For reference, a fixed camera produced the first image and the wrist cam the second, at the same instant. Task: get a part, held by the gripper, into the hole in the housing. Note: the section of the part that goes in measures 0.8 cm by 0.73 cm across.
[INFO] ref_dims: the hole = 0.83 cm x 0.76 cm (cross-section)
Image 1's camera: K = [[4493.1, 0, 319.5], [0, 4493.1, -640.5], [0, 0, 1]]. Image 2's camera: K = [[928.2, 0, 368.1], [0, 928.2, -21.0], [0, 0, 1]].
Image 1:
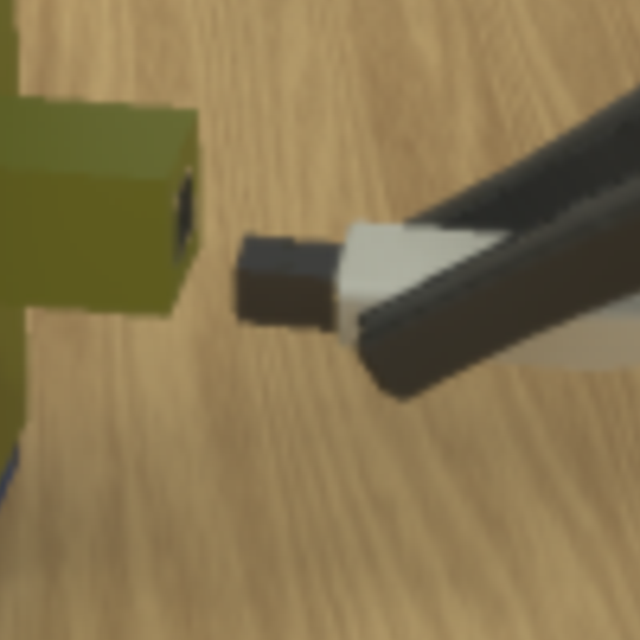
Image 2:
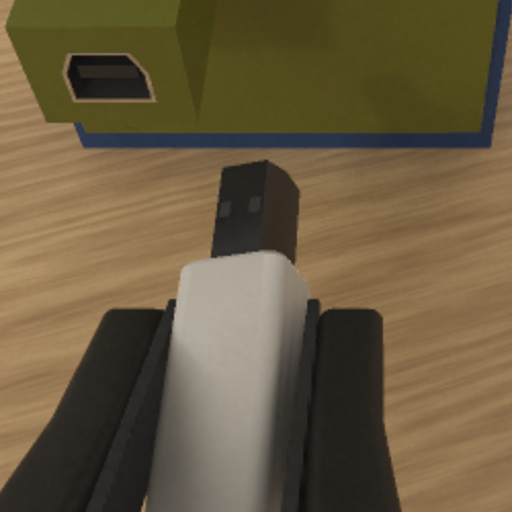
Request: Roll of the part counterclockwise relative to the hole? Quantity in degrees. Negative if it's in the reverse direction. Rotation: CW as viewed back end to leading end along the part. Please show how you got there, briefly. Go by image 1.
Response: Across its leading end, its midline runs from (233,299) to (246,249)
Matched to the hole, that would run from (233,291) to (247,257)
So it's rolled about 17° counterclockwise
Answer: 17

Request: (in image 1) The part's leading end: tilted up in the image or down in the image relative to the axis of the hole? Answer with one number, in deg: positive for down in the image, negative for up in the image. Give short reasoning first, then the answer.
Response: Leading end at (240,274)
30 mm back along its center line: (501,298)
If it were straight, that would be at (502,295)
The difference has a component of 3.1 px down in the image
At about 9.08 px/mm, that's 3.1 / 9.08 = 0.3 mm
Its back end leans asin(0.3 / 30) = 1° that way, so its leading end points up in the image
Answer: -1

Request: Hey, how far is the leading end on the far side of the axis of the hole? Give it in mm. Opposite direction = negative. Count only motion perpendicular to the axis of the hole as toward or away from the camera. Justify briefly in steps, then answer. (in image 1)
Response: Image 1: leading end at (240,274), hole at (184,212)
Image 2: leading end at (257,178), hole at (106,77)
Let g be the gap along the axis, d the offset away from image 1's camera, and s the offset downward in image 1
s ≈ 6.3 mm
In image 1 it looks 6.9 mm out along the axis: 0.98 g + 0.19 d = 6.9
In image 2 it looks 19.3 mm across the axis (right is positive): 0.99 d - 0.14 s = 19.3
Solving: g = 3.1 mm, d = 20.4 mm
Answer: 20.4
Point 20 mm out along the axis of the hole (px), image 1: (364,226)
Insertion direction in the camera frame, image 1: [-0.98, -0.04, 0.18]
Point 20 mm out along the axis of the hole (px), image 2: (63,249)
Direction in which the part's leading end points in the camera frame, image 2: [0.01, -0.73, 0.69]
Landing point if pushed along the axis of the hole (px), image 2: (259,156)
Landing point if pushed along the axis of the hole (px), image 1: (214,272)
